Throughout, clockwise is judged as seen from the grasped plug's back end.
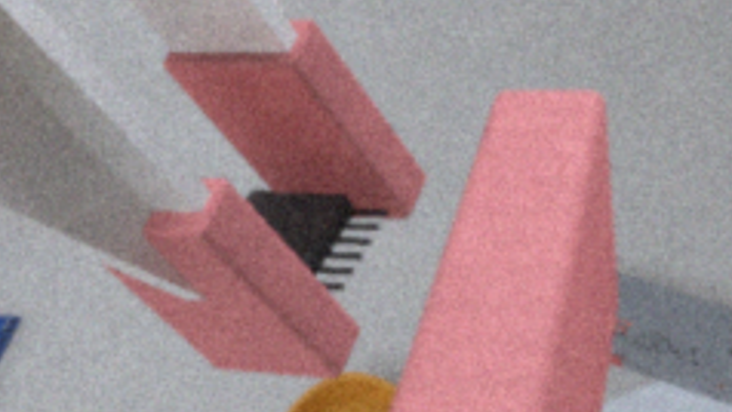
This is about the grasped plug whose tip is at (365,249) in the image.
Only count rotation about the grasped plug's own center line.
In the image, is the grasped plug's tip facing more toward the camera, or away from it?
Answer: toward

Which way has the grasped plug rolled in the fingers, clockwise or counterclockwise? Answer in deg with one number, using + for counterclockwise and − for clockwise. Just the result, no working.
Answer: 9

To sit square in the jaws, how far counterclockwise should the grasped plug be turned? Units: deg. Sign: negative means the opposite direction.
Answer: -9
